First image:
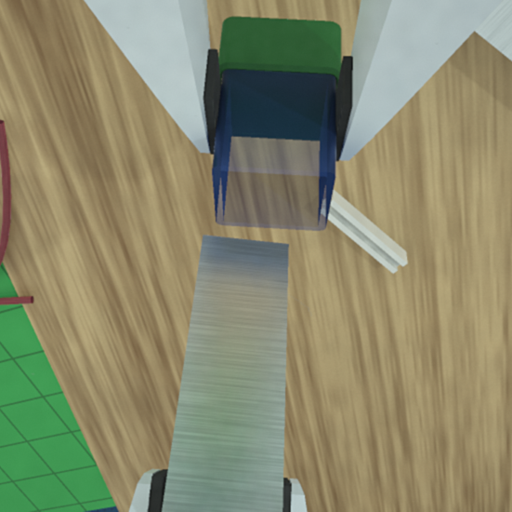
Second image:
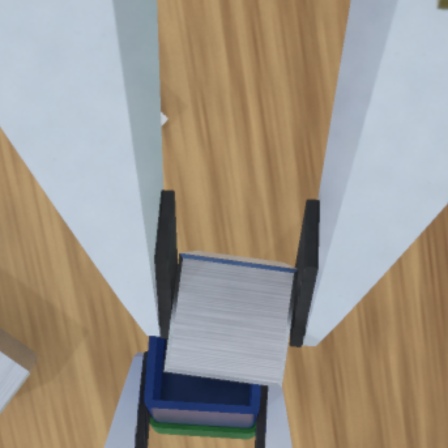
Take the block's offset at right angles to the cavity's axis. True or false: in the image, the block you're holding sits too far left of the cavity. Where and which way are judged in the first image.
True
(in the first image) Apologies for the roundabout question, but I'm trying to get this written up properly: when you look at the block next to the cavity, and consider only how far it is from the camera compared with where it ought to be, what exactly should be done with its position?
Move it closer to the camera
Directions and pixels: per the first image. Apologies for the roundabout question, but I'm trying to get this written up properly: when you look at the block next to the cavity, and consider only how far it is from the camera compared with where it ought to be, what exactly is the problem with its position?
It's too far from the camera
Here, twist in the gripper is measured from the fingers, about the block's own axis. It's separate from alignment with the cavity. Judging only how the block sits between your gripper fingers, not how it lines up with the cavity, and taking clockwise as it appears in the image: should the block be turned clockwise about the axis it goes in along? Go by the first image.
No
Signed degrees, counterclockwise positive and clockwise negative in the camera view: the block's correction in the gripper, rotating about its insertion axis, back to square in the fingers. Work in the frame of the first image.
4°
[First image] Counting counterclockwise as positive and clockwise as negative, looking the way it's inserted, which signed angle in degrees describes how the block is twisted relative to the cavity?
-4°
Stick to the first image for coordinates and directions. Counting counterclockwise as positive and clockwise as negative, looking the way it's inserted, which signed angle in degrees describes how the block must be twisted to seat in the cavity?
4°
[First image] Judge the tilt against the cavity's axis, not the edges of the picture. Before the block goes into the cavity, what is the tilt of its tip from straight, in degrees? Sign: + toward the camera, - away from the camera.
-17°
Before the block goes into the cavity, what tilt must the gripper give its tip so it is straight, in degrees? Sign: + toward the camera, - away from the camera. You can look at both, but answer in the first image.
+17°
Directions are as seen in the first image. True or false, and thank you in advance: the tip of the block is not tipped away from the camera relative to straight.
False
